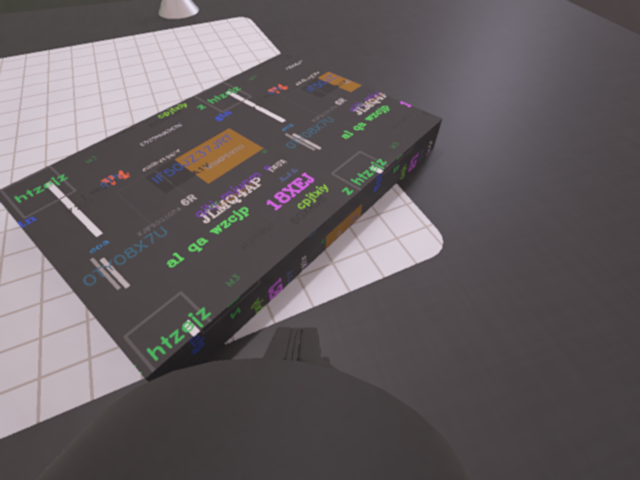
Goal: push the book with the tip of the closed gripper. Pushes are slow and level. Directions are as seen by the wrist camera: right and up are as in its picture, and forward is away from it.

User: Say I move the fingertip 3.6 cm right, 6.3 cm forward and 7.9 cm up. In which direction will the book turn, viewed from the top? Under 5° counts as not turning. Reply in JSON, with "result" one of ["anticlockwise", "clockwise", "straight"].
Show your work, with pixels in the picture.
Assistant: The push goes from [297, 345] to [365, 177].
In the picture, it goes mostly up.
The center of mass is at [243, 167].
The push's line passes right of the center of mass.
Pushing up, right of the center of mass, turns it counterclockwise.
Answer: {"result": "anticlockwise"}
